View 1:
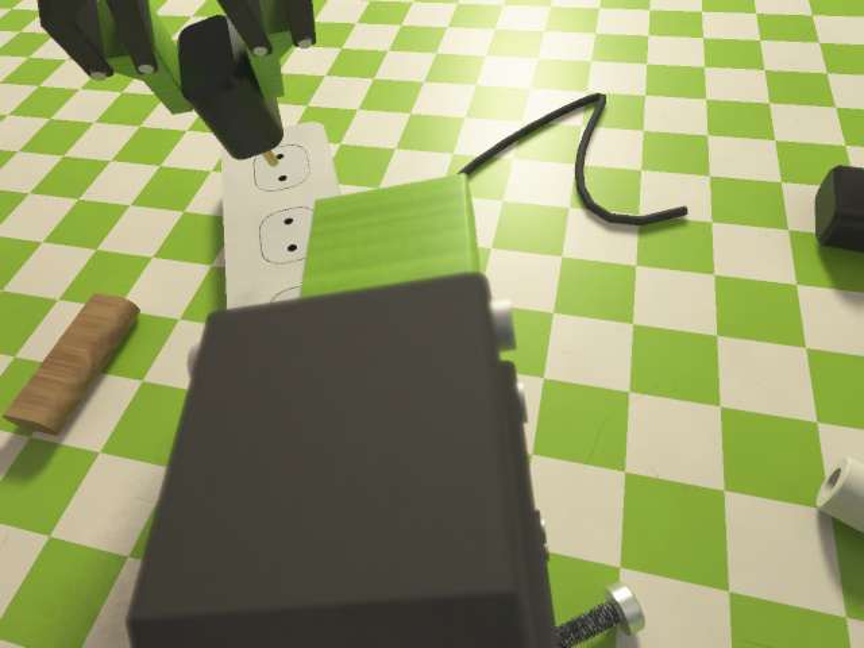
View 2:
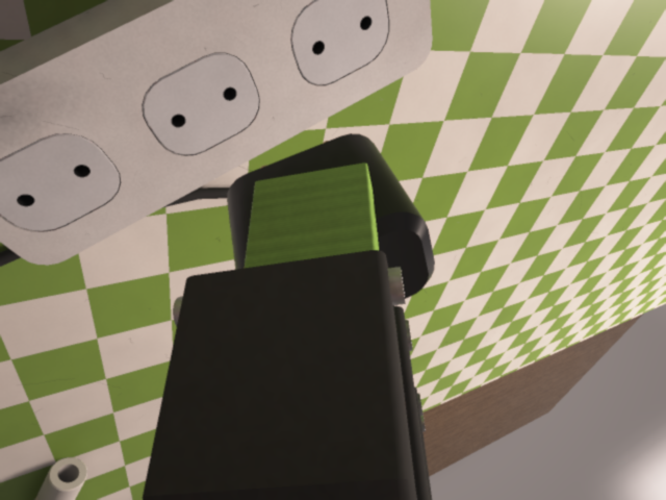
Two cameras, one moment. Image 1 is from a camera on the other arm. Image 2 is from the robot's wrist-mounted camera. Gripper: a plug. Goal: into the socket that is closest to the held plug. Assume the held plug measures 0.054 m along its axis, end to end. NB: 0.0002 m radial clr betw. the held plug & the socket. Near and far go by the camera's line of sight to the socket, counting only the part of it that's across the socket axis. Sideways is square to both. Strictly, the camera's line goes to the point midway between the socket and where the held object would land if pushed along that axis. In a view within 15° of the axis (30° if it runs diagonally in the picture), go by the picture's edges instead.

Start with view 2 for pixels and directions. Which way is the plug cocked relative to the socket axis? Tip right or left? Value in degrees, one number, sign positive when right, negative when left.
10

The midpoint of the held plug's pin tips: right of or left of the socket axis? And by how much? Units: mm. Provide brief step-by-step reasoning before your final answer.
Tip at (296, 158), socket at (204, 107)
Gap along the axis ≈ 39.6 mm
Pushed straight in, it lands at (247, 97)
Its miss has a component of 41.3 px right
Scale that way ≈ 3.0 px/mm
Offset = 41.3 / 3.0 = 13.8 mm
Answer: Right, 13.8 mm

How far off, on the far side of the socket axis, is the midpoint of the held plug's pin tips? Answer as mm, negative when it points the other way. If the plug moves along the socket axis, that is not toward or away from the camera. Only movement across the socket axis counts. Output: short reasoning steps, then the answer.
View 2: tip at (296, 158), socket at (204, 107)
View 1: tip at (271, 147), socket at (290, 234)
Let g be the gap along the axis, d the offset away from view 2's camera, and s the offset to the right in view 2
s ≈ 13.8 mm
In view 2 it looks 24.3 mm out along the axis: 0.51 g + 0.86 d - 0.07 s = 24.3
In view 1 it looks 38.6 mm out along the axis: 0.74 g - 0.01 d + 0.67 s = 38.6
Solving: g = 39.7 mm, d = 5.8 mm
Answer: 5.8

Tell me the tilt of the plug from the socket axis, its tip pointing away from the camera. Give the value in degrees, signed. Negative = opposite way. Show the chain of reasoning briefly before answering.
Tip at (296, 158)
10 mm back along its center line: (302, 176)
If it were straight, that would be at (311, 178)
The difference has a component of 5.2 px towards the camera
At about 2.69 px/mm, that's 5.2 / 2.69 = 1.9 mm
Its back end leans asin(1.9 / 10) = 11° that way, so its tip points away from the camera
Answer: 11
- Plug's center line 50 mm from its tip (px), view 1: (211, 60)
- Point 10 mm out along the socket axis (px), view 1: (284, 219)
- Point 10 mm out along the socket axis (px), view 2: (213, 122)
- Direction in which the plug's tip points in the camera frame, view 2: [-0.24, -0.63, 0.74]
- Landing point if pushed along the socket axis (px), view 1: (295, 212)

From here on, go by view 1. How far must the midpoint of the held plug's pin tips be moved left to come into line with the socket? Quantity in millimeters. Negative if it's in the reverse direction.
6.0

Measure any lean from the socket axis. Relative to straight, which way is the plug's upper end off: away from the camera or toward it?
Its upper end is off toward the camera.

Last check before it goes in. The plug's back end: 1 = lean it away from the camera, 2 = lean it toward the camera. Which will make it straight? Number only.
1
